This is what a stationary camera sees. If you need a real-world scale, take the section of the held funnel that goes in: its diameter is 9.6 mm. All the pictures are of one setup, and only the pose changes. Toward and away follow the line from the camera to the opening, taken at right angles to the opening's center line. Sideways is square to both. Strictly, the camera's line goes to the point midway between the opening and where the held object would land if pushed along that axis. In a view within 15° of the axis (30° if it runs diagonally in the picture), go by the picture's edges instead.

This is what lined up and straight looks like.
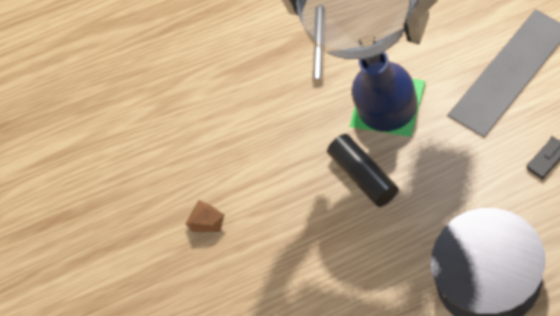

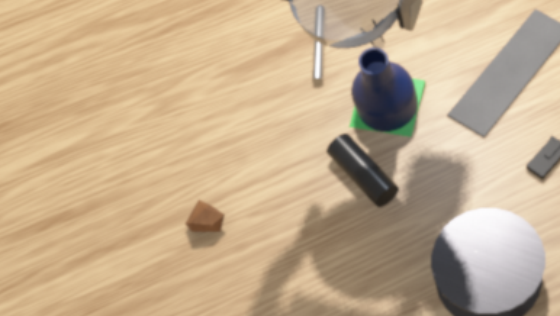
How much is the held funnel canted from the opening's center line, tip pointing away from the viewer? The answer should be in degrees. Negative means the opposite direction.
1
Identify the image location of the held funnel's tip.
(378, 43)
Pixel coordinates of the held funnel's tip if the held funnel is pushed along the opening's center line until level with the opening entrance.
(381, 52)
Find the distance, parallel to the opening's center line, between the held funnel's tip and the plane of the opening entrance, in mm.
12 mm

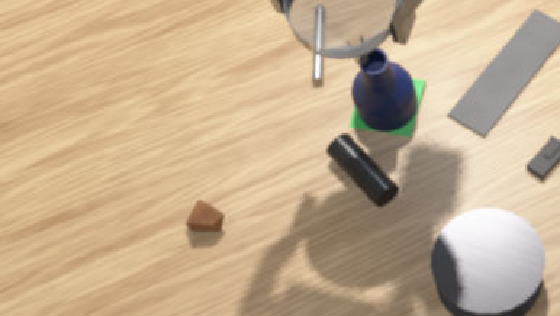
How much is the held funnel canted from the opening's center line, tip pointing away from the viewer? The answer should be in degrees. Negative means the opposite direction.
0
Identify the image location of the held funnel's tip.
(361, 59)
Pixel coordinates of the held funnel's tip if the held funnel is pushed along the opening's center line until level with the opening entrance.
(361, 59)
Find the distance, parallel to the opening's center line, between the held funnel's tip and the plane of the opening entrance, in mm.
1 mm

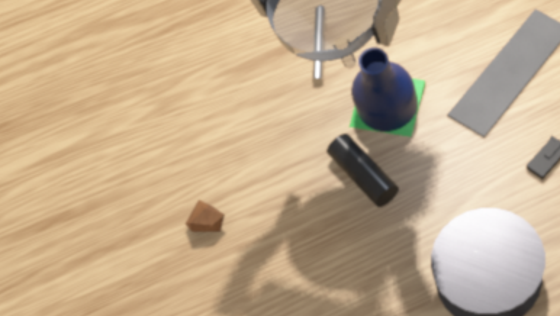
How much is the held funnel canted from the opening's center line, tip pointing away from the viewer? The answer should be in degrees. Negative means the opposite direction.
-1
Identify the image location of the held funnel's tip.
(349, 62)
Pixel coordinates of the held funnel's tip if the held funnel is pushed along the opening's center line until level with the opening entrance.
(350, 63)
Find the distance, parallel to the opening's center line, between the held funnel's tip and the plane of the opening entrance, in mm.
0 mm

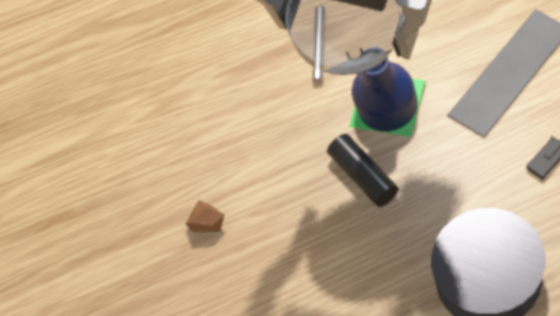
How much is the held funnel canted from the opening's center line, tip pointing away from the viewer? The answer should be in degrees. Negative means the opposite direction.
2
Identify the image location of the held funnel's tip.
(359, 69)
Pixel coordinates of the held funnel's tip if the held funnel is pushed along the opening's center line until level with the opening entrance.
(360, 70)
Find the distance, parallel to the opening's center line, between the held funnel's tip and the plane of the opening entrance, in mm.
0 mm

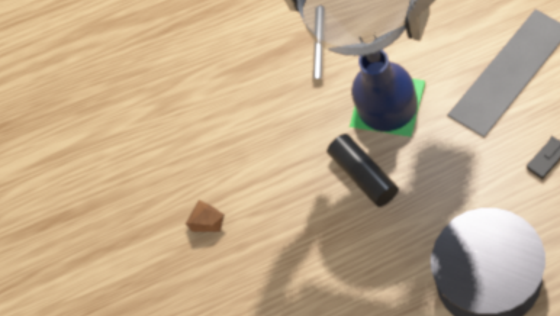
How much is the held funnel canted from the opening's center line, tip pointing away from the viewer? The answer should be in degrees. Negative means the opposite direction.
0
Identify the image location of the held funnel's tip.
(373, 56)
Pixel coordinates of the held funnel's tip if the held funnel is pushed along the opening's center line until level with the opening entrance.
(374, 58)
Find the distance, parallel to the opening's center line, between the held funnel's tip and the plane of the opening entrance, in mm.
2 mm

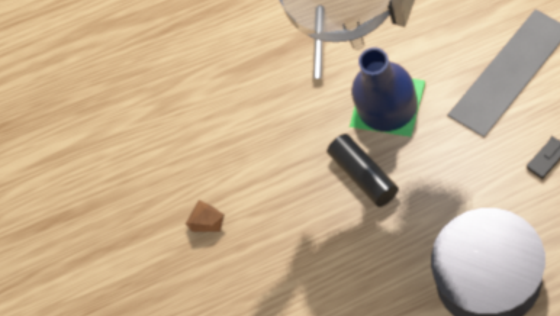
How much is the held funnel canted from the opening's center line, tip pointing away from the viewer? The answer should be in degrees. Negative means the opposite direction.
0
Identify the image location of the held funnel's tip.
(358, 44)
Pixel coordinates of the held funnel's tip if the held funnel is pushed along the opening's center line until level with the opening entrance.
(365, 67)
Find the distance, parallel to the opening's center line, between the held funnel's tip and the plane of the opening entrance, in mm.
29 mm

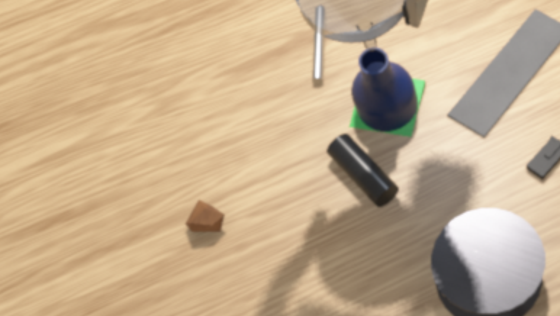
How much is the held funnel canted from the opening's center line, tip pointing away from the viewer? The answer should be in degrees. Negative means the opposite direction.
0
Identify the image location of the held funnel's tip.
(370, 44)
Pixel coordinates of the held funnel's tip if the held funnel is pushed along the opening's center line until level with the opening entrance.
(374, 57)
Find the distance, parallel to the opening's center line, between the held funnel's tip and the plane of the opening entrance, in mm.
16 mm
